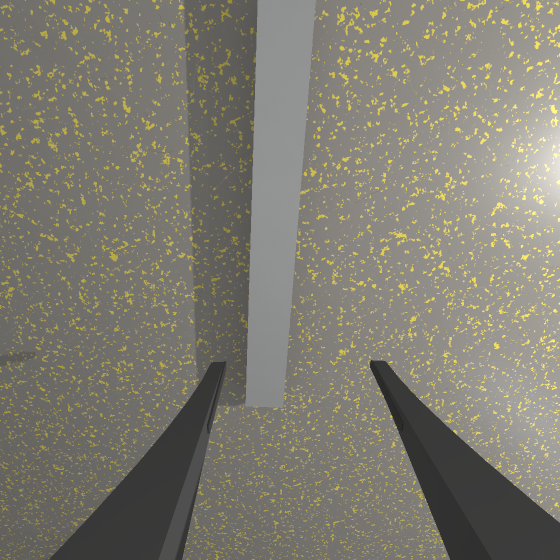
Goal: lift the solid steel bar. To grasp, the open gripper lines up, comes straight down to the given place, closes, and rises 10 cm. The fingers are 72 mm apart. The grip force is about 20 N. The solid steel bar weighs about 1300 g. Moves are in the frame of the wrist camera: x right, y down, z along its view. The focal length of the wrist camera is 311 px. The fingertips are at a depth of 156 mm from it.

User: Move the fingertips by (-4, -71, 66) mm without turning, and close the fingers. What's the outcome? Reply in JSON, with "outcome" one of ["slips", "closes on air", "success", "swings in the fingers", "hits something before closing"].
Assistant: {"outcome": "success"}
